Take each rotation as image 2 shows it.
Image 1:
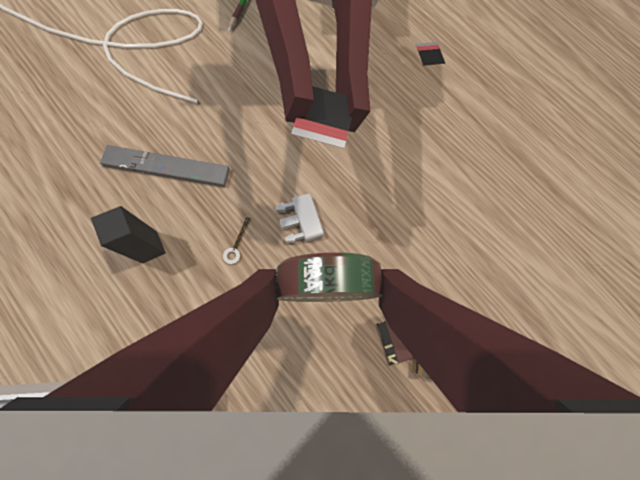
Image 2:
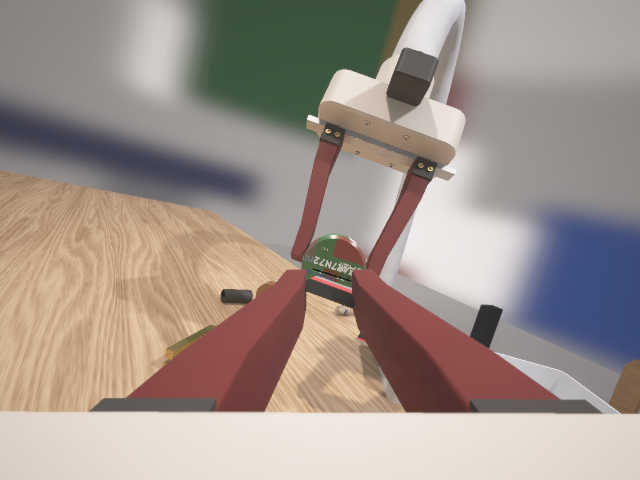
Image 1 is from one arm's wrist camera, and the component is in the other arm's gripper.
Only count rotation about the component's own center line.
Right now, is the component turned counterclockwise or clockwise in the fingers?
Clockwise

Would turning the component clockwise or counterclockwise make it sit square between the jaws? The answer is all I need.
Counterclockwise
